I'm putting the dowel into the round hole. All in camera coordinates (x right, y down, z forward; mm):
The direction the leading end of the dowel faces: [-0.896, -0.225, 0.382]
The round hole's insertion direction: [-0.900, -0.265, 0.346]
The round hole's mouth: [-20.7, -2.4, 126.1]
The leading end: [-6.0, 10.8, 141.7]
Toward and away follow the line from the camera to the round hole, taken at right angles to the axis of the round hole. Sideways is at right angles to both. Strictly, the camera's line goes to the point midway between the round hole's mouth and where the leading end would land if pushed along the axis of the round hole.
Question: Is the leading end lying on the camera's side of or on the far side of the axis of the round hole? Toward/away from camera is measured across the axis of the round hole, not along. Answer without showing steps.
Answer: Far side
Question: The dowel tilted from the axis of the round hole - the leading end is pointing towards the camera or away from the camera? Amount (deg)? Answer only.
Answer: 2 degrees away
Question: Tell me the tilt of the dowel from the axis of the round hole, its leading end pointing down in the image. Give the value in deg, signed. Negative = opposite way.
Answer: +2
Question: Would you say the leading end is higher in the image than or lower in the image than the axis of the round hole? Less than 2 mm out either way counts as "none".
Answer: Lower
